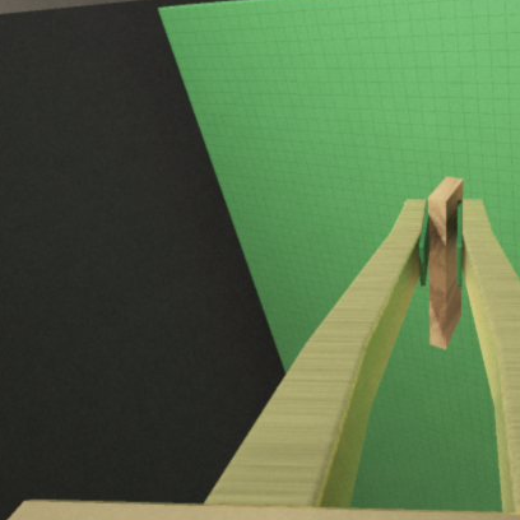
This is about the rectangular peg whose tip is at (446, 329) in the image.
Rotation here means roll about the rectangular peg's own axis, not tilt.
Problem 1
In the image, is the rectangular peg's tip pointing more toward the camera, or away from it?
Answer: Away
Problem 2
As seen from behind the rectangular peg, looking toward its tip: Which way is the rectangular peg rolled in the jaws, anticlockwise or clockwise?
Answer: Clockwise
